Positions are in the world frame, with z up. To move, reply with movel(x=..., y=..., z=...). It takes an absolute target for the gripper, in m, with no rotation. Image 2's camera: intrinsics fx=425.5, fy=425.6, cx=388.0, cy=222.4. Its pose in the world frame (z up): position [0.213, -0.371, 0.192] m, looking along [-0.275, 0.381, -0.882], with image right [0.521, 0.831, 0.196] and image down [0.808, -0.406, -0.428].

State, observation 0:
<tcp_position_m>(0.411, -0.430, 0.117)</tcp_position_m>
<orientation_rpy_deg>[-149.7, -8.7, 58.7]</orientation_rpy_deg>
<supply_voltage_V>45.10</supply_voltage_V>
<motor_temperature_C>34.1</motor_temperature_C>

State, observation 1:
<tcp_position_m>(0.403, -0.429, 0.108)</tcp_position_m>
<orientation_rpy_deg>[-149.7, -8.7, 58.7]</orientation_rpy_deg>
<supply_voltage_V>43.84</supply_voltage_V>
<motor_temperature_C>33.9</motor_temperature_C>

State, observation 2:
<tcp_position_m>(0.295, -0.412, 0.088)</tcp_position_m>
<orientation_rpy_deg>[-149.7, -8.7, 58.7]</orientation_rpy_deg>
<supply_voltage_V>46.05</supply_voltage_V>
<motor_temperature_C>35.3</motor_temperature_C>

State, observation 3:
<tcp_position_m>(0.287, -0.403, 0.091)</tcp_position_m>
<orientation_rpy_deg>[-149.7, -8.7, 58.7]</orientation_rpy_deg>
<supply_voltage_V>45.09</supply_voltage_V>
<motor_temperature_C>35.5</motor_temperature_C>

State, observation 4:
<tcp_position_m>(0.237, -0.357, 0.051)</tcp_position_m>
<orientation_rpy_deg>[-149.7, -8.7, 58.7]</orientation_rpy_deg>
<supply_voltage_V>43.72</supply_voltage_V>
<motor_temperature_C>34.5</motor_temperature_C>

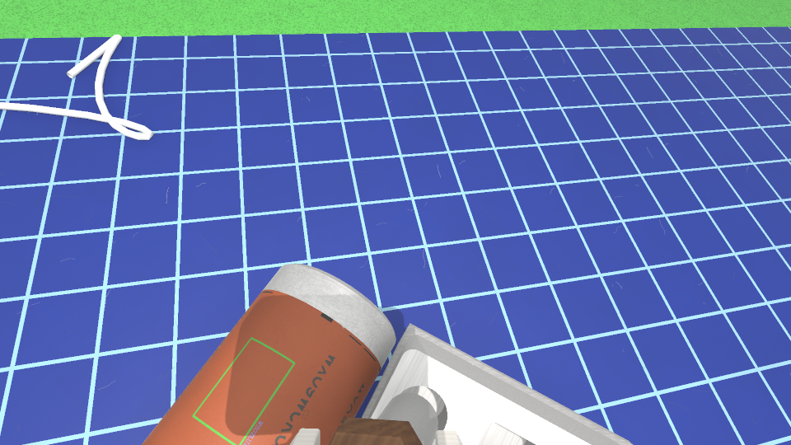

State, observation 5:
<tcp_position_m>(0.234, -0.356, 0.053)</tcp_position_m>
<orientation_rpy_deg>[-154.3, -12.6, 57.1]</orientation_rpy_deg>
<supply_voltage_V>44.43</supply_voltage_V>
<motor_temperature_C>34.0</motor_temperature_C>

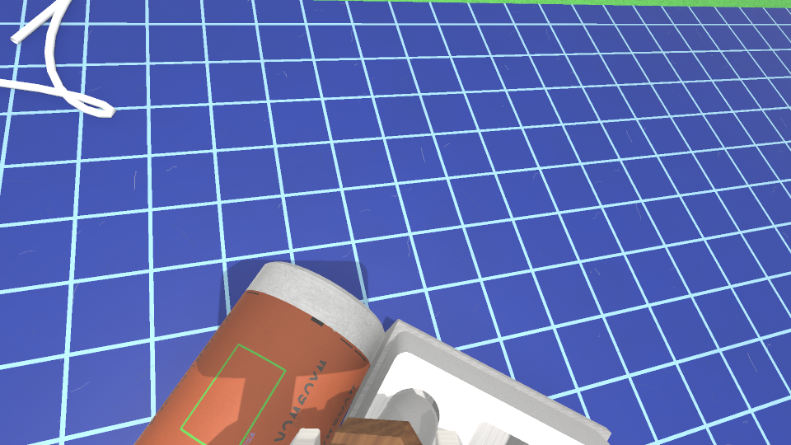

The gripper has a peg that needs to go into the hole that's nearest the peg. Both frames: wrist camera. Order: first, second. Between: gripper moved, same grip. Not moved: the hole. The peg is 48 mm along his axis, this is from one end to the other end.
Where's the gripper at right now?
(0.234, -0.356, 0.053)
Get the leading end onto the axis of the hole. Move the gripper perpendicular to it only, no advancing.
movel(x=0.234, y=-0.356, z=0.053)
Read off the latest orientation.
[-154.3, -12.6, 57.1]
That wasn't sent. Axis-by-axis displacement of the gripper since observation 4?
(-0.003, 0.001, 0.002)
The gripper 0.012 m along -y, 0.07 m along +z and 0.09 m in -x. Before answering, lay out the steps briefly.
Now at (0.234, -0.356, 0.053)
Move by (-0.090, -0.012, 0.070)
x: 0.234 - 0.090 = 0.144
y: -0.356 - 0.012 = -0.368
z: 0.053 + 0.070 = 0.123
So: movel(x=0.144, y=-0.368, z=0.123)
